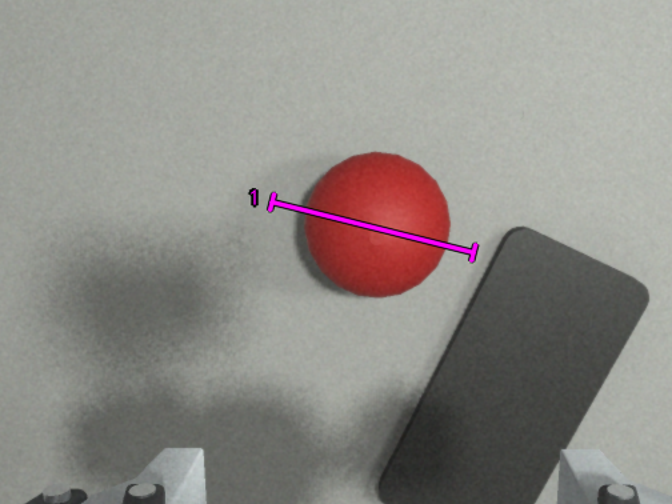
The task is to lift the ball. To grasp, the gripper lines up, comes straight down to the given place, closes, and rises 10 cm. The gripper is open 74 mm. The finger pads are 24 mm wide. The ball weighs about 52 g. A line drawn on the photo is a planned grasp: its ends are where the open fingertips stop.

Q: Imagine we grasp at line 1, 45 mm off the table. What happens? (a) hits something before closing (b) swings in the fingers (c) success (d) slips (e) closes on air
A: d
